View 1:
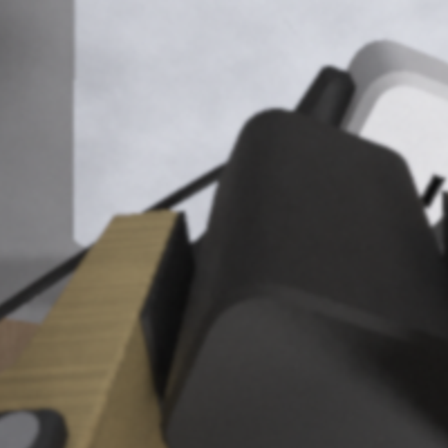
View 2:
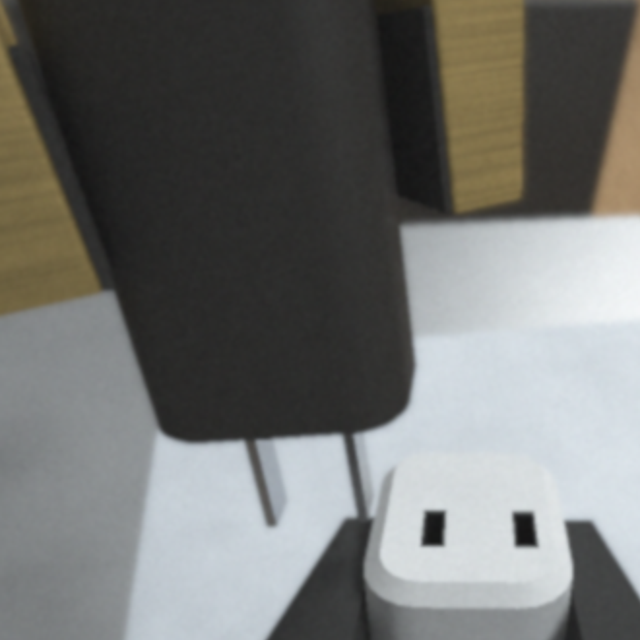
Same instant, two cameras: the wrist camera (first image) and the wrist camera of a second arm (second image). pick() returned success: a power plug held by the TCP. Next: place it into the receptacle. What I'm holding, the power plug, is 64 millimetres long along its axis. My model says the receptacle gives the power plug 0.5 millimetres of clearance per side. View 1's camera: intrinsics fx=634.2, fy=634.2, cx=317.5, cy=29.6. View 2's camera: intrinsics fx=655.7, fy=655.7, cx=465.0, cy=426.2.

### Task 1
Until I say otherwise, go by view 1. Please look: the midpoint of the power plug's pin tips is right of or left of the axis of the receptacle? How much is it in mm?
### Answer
left, 16 mm
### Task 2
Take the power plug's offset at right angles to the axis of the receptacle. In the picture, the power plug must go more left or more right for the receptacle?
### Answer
More right
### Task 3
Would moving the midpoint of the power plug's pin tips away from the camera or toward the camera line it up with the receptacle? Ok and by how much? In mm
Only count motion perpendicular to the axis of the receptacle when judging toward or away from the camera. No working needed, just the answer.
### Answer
away, 16 mm
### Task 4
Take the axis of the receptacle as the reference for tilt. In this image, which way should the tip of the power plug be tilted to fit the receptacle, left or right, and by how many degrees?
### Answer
Left, 2 degrees
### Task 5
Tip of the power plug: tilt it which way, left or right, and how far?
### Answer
2° to the left
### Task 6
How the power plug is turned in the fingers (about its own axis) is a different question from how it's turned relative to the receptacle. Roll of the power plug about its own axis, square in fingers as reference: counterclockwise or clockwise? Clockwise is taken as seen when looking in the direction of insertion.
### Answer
clockwise
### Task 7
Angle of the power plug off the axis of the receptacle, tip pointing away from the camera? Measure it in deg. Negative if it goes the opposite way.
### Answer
4
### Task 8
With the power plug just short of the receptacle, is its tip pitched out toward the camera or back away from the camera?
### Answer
Back away from the camera
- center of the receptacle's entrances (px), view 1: (404, 182)
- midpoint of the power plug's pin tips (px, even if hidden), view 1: (309, 140)
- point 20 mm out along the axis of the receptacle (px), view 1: (429, 244)
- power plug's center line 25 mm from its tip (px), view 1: (313, 209)
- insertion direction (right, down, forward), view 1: [-0.09, -0.32, 0.94]
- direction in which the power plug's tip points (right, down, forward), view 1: [-0.04, -0.27, 0.96]
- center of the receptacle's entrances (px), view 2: (479, 528)
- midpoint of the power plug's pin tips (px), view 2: (322, 513)
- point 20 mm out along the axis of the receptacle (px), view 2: (482, 401)
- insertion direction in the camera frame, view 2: [-0.01, 0.87, 0.50]
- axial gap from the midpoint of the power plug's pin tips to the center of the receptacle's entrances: 1 mm
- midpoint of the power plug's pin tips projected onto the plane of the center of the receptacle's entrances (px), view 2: (322, 517)
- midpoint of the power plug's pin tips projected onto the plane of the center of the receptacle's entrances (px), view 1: (309, 139)
